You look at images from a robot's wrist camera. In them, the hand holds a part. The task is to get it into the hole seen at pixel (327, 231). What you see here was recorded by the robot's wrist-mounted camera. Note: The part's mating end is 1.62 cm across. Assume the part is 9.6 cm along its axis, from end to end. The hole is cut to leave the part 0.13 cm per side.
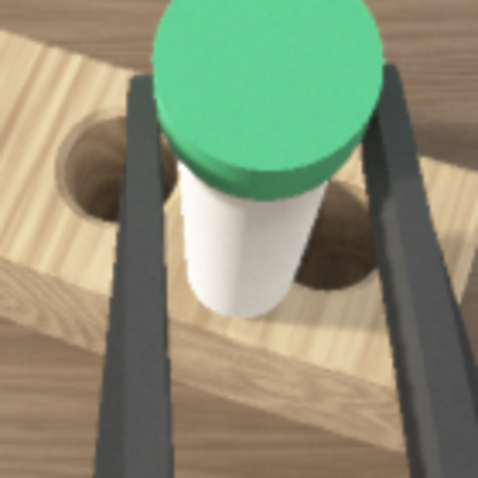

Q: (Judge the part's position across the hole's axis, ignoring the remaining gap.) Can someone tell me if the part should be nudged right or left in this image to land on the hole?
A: It should be nudged right.

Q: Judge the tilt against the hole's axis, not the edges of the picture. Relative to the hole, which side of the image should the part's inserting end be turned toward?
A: Right

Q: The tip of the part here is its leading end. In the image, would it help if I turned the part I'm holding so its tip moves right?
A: Yes

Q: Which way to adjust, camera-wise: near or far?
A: Far.

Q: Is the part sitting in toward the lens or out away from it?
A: in

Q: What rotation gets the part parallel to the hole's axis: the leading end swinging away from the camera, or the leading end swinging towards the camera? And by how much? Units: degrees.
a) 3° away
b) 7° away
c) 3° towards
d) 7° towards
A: d

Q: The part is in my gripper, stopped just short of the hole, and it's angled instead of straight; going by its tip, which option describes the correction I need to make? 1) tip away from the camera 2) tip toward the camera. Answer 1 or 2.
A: 2
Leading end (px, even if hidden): (240, 267)
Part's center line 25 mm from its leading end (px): (245, 234)
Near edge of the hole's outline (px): (333, 288)
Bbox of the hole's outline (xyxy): [267, 175, 388, 288]
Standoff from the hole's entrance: 1.2 mm
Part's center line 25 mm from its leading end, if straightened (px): (230, 213)
